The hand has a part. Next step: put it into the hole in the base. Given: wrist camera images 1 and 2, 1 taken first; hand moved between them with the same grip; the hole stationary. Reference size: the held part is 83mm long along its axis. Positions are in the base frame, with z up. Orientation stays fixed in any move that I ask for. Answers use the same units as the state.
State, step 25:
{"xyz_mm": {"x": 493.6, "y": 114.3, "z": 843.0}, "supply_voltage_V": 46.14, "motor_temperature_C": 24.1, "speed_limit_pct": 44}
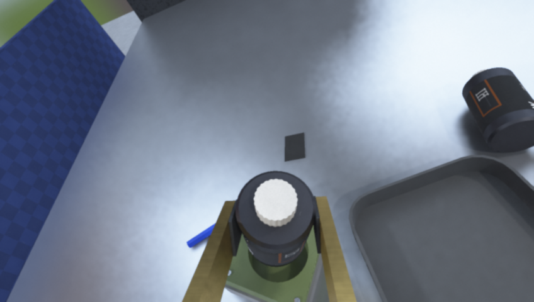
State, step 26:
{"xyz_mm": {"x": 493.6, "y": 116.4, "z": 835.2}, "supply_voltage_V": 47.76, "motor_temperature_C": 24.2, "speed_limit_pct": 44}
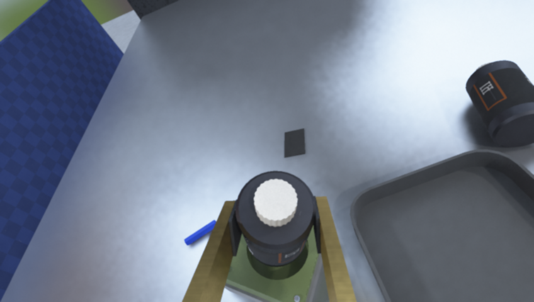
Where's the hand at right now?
{"x": 493.6, "y": 116.4, "z": 835.2}
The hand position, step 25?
{"x": 493.6, "y": 114.3, "z": 843.0}
